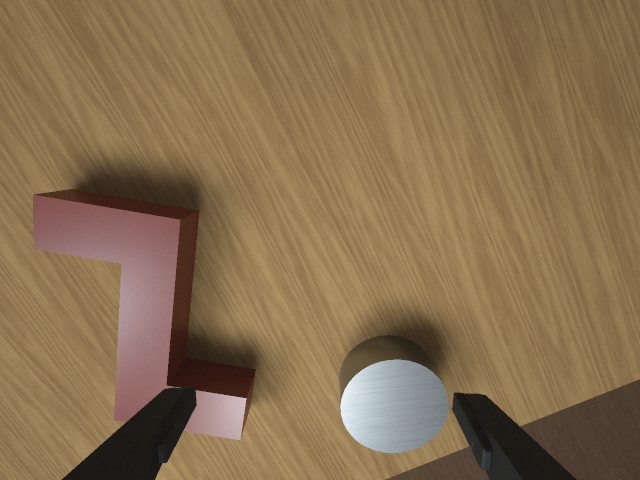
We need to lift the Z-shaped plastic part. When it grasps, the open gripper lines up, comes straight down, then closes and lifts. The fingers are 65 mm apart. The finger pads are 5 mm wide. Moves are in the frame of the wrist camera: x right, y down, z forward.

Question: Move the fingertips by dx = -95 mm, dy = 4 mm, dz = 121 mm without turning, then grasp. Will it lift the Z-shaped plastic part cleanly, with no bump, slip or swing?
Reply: Yes

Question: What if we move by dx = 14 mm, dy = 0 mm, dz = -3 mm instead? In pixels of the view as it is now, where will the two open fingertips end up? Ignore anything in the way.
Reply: [248, 401] and [514, 406]

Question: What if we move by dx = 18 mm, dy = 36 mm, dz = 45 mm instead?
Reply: [283, 440] and [456, 444]

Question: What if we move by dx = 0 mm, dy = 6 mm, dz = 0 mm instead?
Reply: [196, 417] and [452, 423]

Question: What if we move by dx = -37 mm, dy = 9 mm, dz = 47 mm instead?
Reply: [140, 368] and [311, 371]

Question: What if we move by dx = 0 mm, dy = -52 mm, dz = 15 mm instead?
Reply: [213, 197] and [434, 200]

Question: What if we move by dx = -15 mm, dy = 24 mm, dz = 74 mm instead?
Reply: [218, 380] and [361, 383]

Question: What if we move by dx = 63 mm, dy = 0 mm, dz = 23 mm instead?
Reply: [419, 364] and [626, 368]

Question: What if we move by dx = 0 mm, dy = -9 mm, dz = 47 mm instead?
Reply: [237, 320] and [407, 323]
